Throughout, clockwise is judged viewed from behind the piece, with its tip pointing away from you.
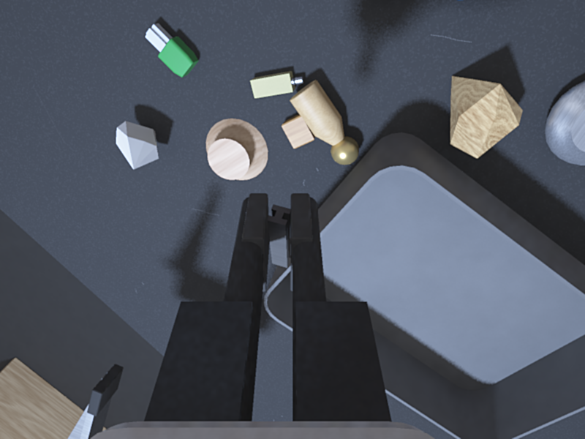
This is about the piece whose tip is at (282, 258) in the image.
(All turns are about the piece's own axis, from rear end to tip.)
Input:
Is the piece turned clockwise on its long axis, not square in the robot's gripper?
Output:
yes
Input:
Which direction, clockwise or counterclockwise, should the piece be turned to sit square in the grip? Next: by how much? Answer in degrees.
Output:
17° counterclockwise
